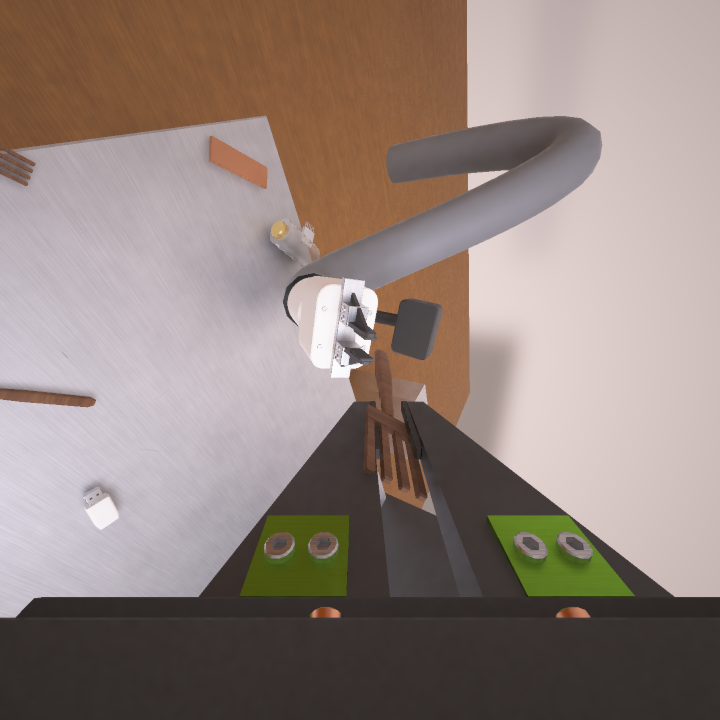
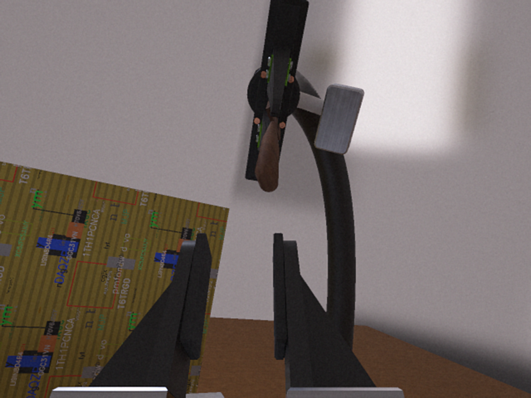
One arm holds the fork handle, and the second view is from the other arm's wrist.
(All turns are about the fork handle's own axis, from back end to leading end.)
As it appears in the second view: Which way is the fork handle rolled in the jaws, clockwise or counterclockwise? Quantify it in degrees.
counterclockwise, 29 degrees

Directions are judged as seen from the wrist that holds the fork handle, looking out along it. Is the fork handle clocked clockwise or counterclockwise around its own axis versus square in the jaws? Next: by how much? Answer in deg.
clockwise, 29 degrees

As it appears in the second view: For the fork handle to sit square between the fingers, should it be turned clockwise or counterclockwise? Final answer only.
clockwise

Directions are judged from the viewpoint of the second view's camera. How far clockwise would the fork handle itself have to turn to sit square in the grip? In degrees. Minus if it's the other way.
29
